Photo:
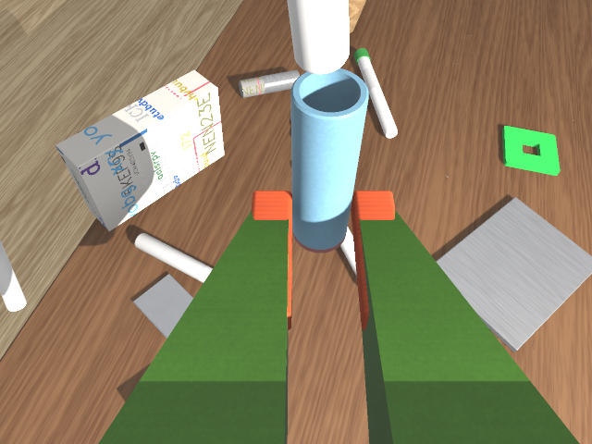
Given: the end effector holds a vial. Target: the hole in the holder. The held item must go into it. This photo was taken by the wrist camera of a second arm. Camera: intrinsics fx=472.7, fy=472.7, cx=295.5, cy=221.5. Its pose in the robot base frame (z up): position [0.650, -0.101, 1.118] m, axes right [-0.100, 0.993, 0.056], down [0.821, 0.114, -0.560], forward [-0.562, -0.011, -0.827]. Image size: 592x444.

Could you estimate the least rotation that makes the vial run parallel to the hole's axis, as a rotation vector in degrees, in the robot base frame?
[-6, -2, 0]
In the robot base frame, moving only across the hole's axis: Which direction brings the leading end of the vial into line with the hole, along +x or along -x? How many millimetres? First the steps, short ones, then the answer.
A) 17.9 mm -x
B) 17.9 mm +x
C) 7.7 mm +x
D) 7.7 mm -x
Move right ≈ 1.9 mm, along [-0.02, 1.00, 0.06]
Move farther from the camera ≈ -7.7 mm, along [-1.00, -0.02, 0.01]
x: 1.9 × -0.02 + -7.7 × -1.0 = 7.7 mm
Answer: C
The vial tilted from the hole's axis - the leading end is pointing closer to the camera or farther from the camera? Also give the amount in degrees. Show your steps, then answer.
If it were straight, the vial would be seen about 53° from end-on
It's seen about 52° from end-on
Its rear end leans 53 - 52 = 1° closer to the camera, so its leading end points farther from the camera
Answer: 1° farther
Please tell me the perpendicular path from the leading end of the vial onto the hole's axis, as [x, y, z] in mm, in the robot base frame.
[7.7, 2.1, 0.1]
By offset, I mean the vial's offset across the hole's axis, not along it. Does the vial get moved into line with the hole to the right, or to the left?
right
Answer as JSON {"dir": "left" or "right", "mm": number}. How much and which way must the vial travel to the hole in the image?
{"dir": "right", "mm": 1.9}
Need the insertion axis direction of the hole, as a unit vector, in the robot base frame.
[-0.01, 0.06, -1.00]
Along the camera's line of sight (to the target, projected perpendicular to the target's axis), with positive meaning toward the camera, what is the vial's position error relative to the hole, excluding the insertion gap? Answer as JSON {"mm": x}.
{"mm": -7.7}
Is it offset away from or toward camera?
Away
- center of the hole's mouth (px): [329, 90]
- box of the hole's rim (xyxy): [299, 70, 360, 112]
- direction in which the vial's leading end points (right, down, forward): [0.10, 0.54, 0.83]
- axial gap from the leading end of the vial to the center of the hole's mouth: 1.3 mm
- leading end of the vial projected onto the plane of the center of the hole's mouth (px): [321, 63]
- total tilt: 6°
